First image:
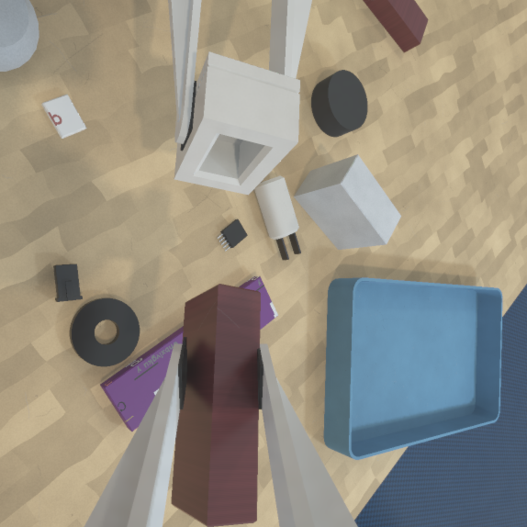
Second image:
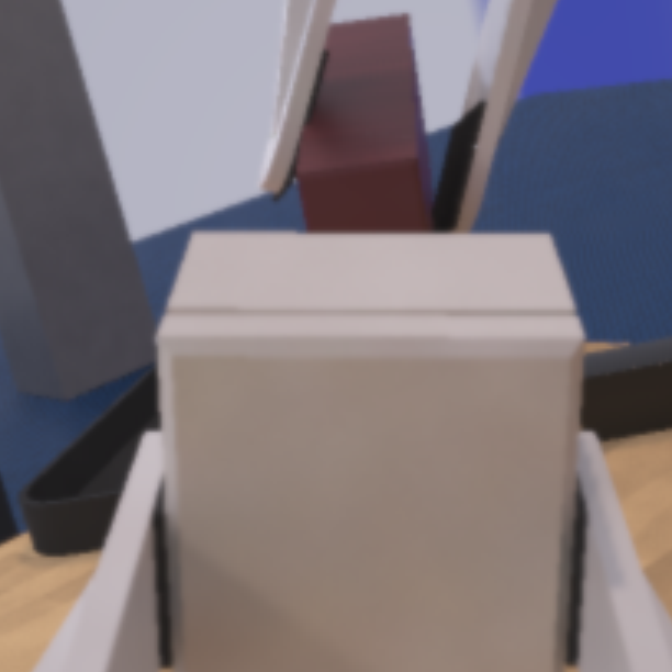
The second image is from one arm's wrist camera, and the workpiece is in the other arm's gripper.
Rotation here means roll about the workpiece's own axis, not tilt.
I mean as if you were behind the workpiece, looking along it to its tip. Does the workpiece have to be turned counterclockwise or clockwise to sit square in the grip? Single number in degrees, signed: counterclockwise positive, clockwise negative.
27
